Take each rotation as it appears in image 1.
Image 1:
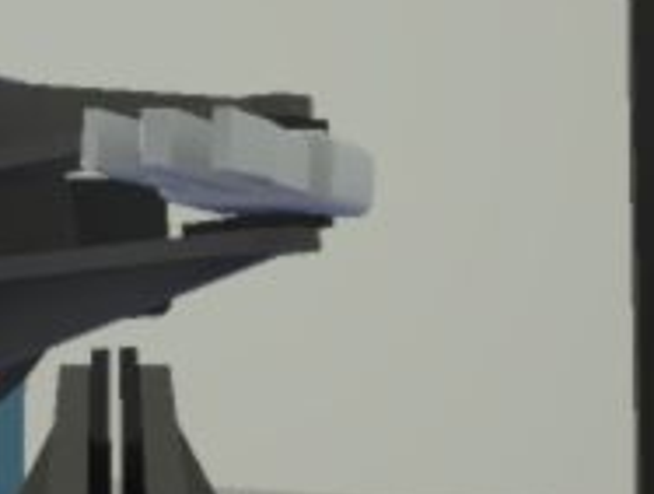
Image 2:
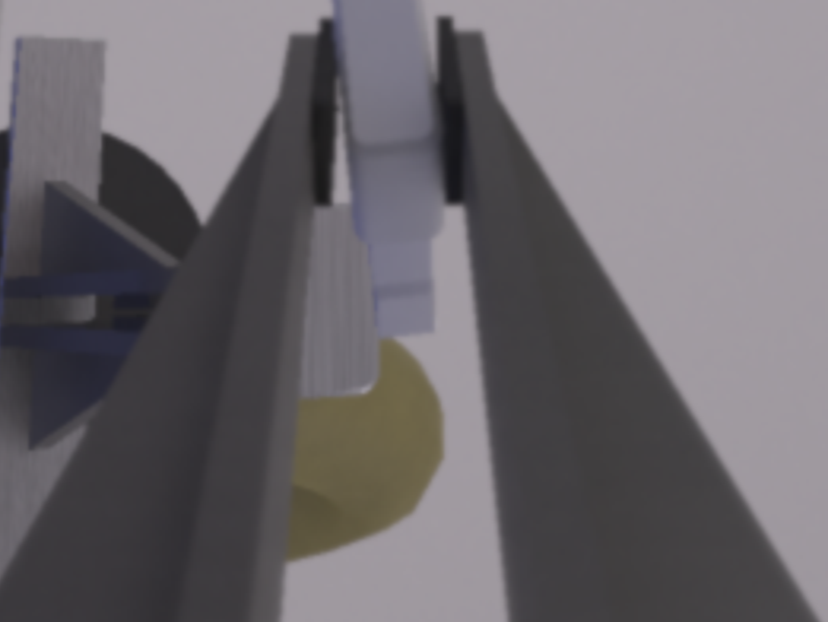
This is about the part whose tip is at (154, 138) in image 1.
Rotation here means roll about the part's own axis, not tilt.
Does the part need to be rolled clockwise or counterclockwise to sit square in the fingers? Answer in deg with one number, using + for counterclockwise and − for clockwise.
+5.1
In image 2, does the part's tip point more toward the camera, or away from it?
Away
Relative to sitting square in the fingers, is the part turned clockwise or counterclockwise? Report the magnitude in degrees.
Clockwise, 5.1°
